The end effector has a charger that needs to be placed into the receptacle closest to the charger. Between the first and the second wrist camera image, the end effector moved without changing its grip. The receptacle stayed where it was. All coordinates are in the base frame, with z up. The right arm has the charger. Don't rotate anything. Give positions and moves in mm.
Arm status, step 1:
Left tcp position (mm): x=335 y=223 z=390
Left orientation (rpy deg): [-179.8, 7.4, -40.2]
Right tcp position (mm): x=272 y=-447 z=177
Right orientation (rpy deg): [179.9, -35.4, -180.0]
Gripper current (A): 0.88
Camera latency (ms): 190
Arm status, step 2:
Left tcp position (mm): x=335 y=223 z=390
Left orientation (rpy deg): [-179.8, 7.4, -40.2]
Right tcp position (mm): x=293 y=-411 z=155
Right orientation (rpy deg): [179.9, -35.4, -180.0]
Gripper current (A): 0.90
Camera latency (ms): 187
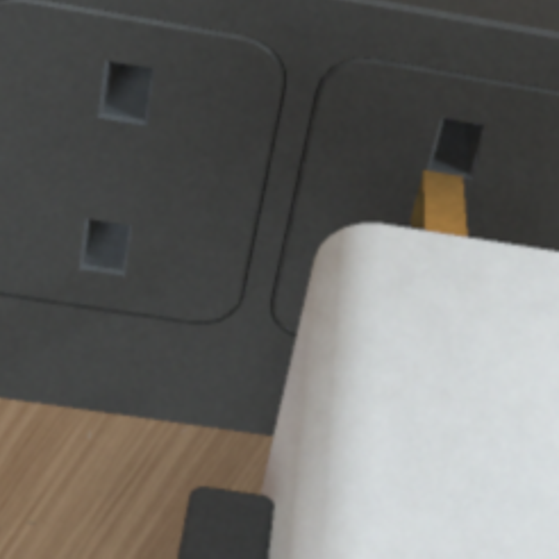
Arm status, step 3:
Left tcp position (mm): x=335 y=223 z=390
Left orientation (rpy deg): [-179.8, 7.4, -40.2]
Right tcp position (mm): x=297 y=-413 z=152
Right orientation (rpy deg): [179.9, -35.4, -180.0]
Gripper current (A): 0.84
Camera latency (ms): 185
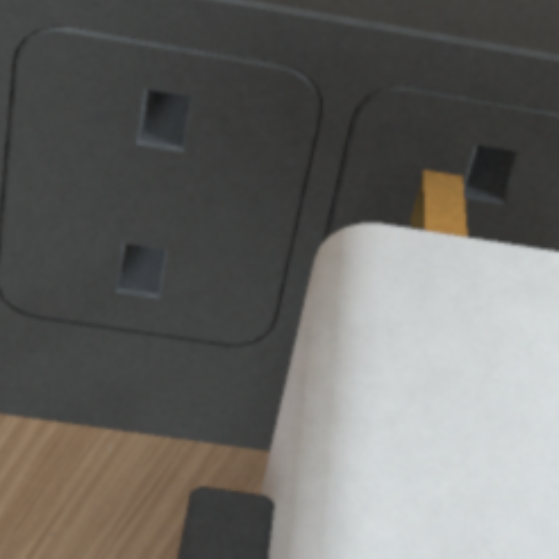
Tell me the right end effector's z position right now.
152 mm

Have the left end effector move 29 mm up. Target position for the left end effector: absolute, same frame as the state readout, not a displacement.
x=335 y=223 z=419
